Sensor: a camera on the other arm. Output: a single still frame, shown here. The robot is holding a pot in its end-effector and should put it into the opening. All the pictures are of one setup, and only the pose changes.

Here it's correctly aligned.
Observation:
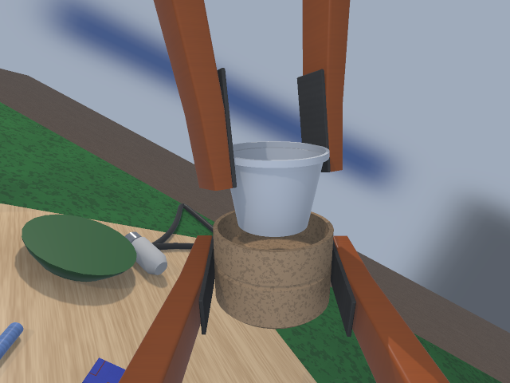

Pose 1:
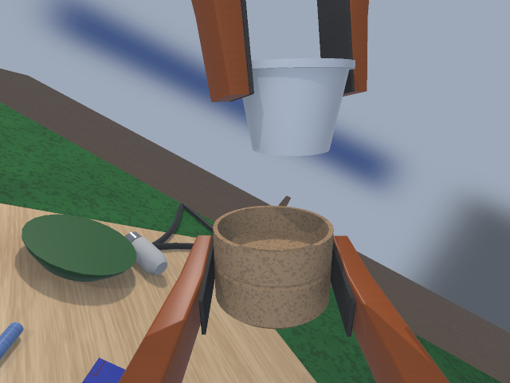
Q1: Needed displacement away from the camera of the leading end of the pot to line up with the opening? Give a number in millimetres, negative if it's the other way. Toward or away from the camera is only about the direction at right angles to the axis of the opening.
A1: 2.8
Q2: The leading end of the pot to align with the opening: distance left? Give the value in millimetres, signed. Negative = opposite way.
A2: 5.3
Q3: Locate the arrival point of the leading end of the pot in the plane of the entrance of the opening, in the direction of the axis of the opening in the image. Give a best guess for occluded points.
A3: (288,228)

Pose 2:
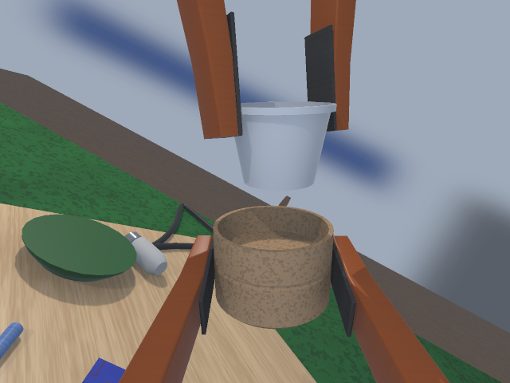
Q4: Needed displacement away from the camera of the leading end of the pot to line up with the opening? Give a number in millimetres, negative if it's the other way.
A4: -3.0
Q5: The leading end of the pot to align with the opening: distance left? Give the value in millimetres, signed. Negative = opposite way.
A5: 1.8
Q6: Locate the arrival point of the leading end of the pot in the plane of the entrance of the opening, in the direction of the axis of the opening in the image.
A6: (277,221)

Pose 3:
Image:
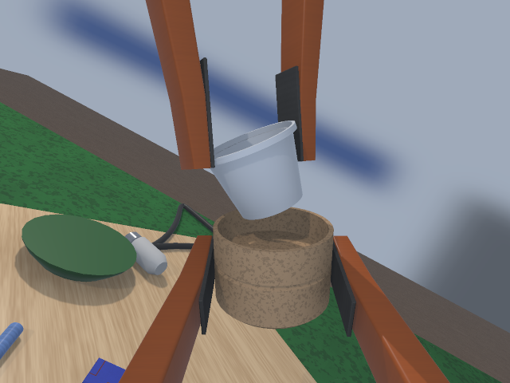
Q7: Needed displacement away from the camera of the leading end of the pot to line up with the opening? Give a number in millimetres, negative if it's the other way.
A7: -10.0
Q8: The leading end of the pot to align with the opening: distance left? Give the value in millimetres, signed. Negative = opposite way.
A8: -0.4
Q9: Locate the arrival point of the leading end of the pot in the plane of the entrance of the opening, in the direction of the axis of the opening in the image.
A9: (271,214)

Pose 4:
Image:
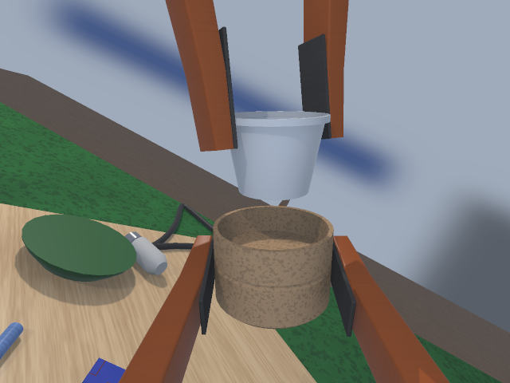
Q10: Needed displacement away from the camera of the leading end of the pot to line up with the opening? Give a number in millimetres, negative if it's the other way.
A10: -2.9
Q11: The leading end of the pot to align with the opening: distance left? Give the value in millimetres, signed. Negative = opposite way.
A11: 0.2
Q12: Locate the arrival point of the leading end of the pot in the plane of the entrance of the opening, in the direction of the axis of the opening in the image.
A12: (273,221)

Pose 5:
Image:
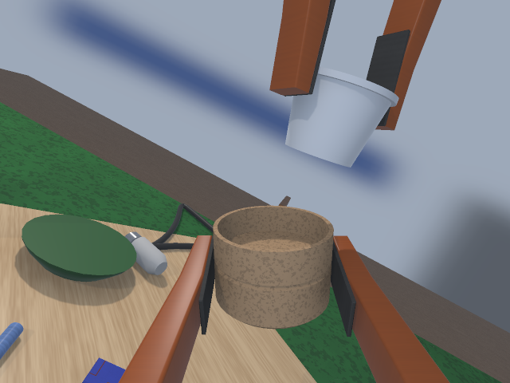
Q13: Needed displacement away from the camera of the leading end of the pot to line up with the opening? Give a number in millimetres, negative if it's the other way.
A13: -10.2
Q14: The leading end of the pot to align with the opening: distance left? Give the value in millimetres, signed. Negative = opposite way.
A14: 14.5
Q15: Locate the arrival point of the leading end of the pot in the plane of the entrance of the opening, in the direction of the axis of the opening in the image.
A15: (314,216)

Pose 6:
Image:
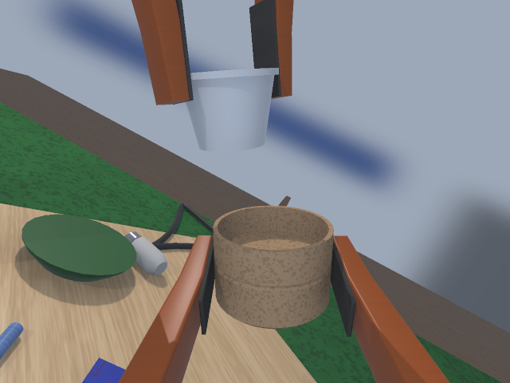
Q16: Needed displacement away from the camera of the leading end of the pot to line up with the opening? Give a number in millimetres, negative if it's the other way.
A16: -13.6
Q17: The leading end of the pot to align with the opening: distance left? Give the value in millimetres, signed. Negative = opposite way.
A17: -14.0
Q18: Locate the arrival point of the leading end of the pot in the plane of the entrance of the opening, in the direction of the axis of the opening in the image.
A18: (233,211)

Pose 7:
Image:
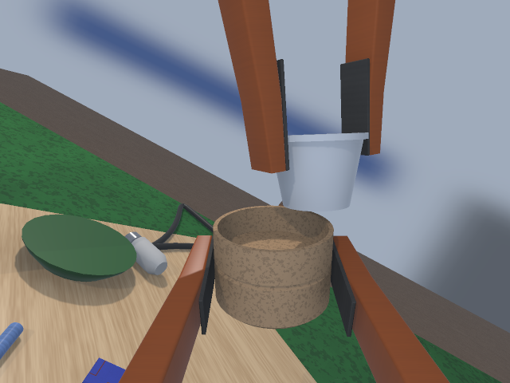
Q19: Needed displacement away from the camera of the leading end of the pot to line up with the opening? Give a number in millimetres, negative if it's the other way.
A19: -11.2
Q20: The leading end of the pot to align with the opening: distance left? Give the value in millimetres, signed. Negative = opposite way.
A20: 14.8
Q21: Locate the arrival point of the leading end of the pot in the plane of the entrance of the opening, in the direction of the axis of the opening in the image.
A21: (315,215)
